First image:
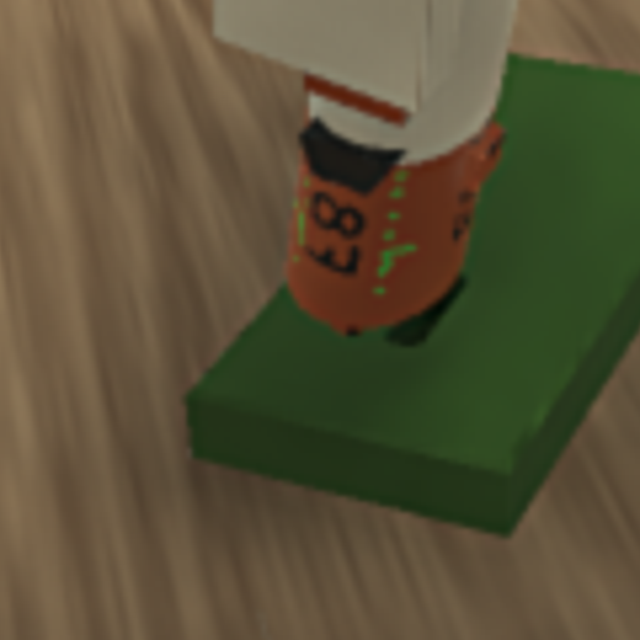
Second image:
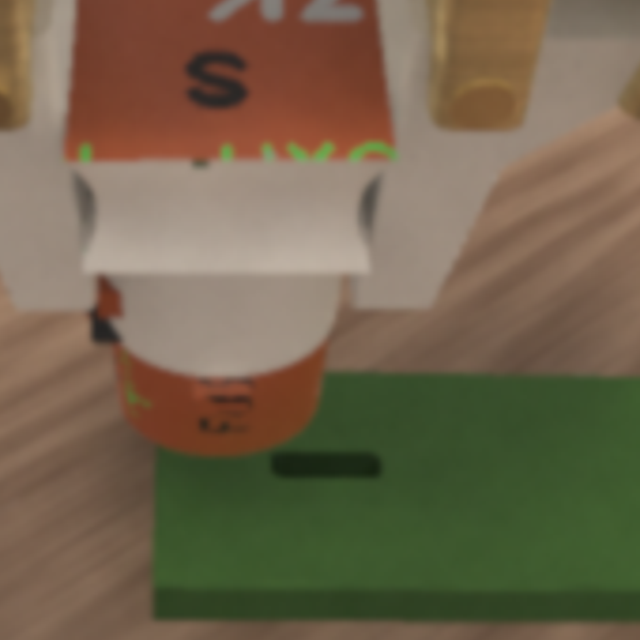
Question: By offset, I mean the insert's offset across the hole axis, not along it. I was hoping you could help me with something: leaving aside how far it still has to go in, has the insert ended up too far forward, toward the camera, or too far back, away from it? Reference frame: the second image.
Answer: forward
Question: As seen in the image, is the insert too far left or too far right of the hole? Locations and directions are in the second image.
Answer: Too far left
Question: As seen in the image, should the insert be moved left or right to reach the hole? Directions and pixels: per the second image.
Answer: Right
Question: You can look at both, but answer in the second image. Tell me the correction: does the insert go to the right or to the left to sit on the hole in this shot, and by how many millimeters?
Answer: To the right, 15.2 millimeters
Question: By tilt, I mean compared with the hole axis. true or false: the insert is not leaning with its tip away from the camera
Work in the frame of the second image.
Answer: false
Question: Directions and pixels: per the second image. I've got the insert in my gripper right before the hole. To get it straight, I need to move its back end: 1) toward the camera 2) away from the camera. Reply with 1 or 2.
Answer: 2
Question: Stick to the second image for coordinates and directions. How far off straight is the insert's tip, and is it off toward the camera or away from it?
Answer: 13°, away from the camera
